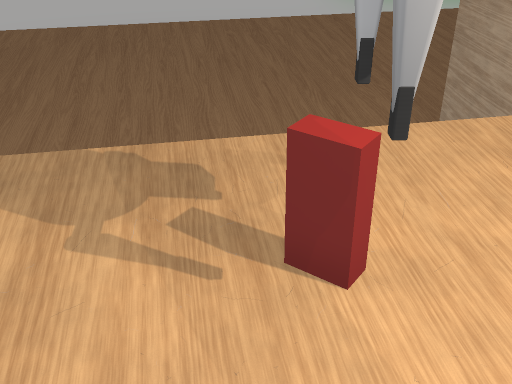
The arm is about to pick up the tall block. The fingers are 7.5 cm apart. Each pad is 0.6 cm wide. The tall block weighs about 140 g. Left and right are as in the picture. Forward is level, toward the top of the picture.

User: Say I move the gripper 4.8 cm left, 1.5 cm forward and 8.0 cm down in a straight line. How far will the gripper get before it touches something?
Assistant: All the way
